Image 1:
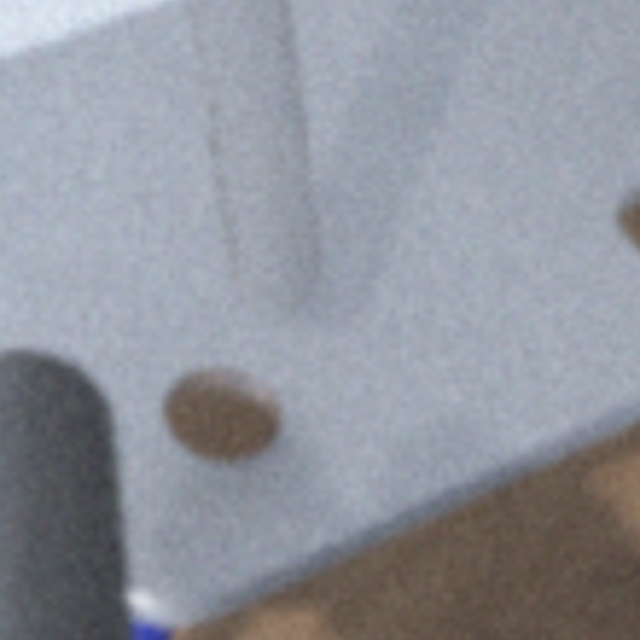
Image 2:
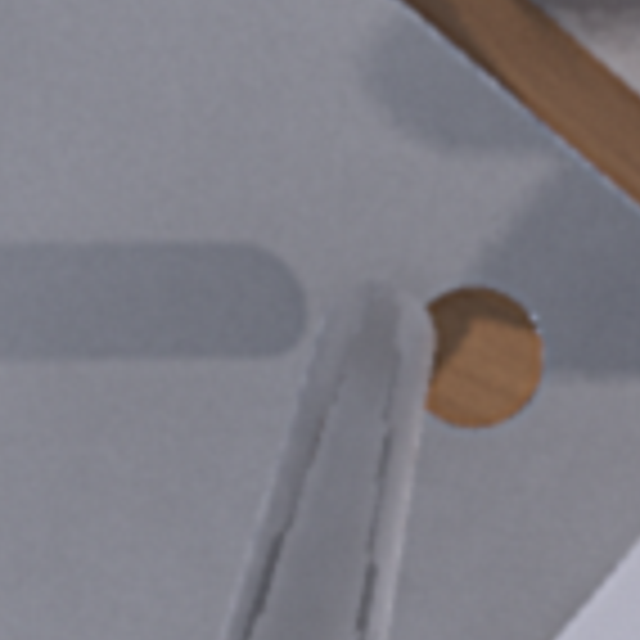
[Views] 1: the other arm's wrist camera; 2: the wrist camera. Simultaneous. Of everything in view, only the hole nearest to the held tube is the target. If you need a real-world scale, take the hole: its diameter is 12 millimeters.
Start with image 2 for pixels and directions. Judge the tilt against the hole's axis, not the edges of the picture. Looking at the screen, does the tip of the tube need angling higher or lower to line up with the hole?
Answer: Lower
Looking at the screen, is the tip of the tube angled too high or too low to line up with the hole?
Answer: Too high
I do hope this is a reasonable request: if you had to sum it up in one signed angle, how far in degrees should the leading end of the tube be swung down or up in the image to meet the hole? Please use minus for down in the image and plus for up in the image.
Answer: -14.1°
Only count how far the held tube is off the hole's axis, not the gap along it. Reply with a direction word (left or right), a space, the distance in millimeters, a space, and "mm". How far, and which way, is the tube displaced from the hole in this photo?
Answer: left 8 mm
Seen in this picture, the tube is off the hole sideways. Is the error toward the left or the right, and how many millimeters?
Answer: Toward the left, 8 mm
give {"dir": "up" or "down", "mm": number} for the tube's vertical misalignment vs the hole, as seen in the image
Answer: {"dir": "up", "mm": 2}
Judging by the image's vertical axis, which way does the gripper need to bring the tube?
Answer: Down
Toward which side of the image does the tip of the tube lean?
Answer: Right
